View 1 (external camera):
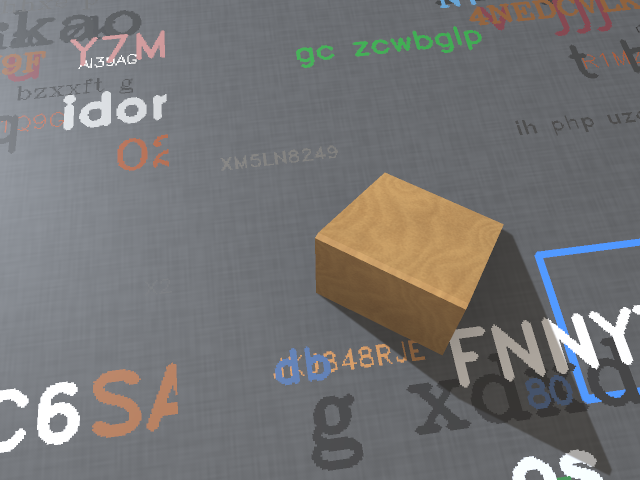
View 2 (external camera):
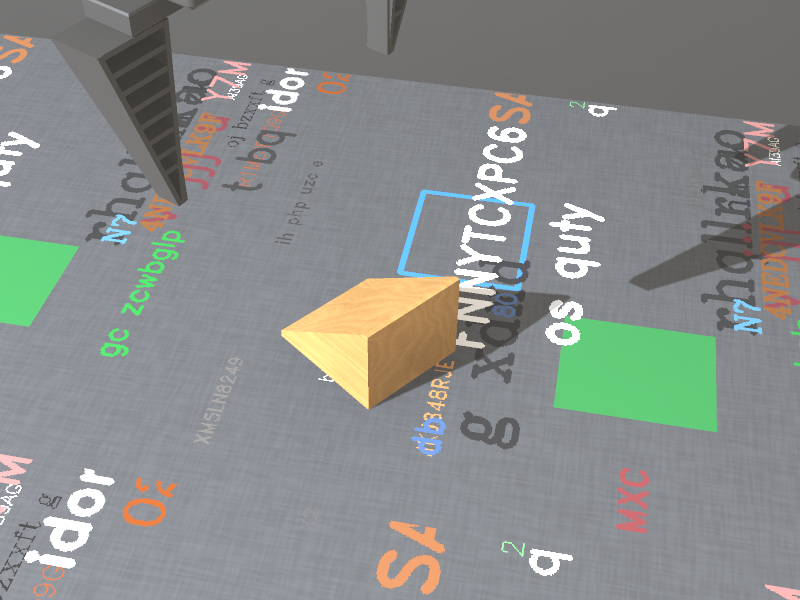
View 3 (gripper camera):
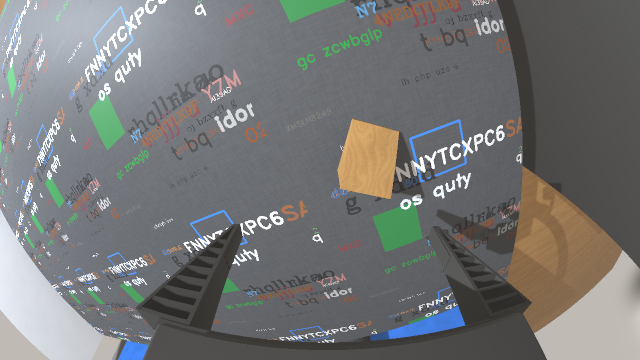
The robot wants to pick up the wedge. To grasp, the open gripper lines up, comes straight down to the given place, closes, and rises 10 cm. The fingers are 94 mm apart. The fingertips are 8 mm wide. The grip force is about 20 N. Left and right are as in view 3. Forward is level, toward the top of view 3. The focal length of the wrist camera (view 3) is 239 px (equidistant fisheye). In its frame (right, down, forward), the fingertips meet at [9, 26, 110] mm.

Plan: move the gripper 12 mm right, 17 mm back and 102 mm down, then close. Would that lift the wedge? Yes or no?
Yes

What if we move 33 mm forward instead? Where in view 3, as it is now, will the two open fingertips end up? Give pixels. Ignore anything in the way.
[229, 169] and [445, 174]

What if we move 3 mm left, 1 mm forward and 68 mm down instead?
[263, 170] and [391, 173]

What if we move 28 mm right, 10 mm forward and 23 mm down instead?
[300, 190] and [459, 192]

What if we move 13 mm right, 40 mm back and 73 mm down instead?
[289, 213] and [401, 214]
